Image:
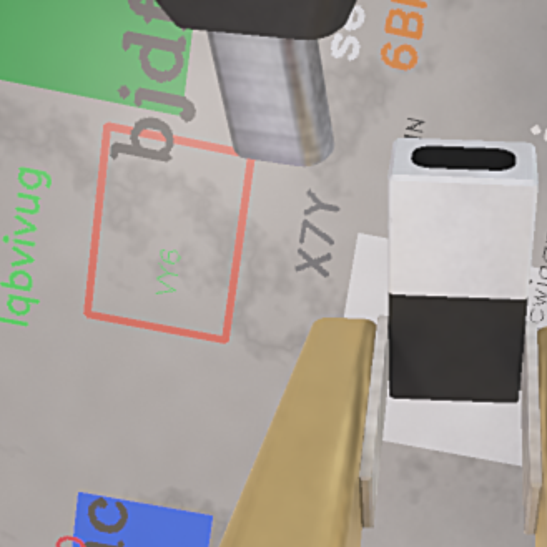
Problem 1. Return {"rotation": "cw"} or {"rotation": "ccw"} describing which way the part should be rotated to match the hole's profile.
{"rotation": "ccw"}
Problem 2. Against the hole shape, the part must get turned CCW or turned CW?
CCW
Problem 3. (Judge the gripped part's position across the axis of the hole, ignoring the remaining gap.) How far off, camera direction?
4 mm too close to the camera.
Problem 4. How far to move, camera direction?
4 mm away from the camera.
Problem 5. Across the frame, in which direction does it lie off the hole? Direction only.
left
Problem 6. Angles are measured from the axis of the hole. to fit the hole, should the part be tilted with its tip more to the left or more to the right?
left
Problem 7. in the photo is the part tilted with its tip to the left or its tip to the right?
right
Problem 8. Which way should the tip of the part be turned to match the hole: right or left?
Left
